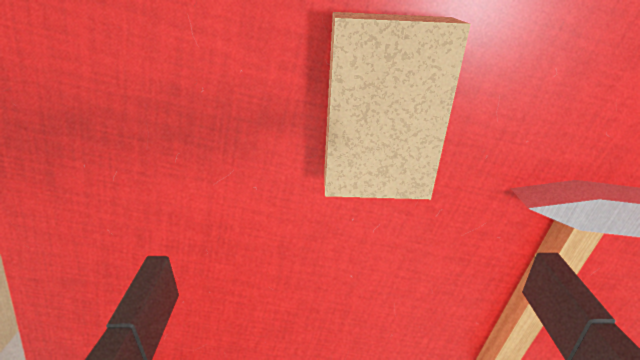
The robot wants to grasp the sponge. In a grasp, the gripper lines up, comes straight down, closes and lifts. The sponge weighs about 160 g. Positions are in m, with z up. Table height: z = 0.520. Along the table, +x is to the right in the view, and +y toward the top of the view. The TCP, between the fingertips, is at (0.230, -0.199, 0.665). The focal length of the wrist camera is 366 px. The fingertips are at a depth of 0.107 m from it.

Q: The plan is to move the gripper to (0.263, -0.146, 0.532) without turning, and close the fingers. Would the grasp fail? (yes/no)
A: no

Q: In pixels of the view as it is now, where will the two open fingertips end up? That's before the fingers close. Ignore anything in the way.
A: (300, 22) and (492, 21)
